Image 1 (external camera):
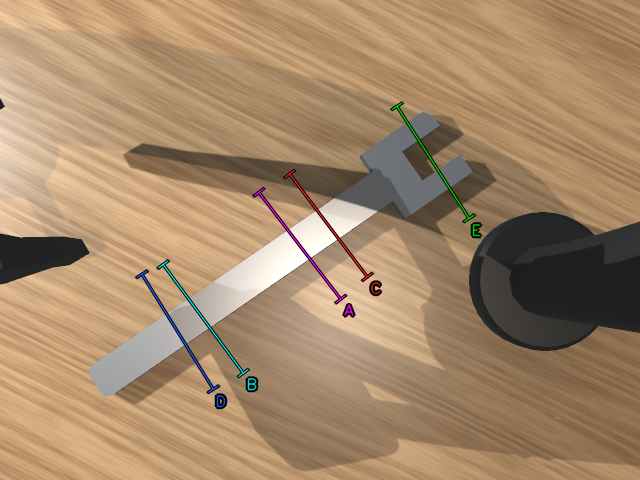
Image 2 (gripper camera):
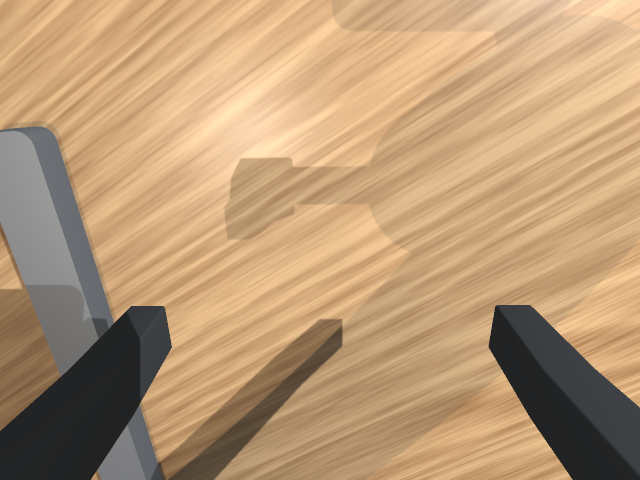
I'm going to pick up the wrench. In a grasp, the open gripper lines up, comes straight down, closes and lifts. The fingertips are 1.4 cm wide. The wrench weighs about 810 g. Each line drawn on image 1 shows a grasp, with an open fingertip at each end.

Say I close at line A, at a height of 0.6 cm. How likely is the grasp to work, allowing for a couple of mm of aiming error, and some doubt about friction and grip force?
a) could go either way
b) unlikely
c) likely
c
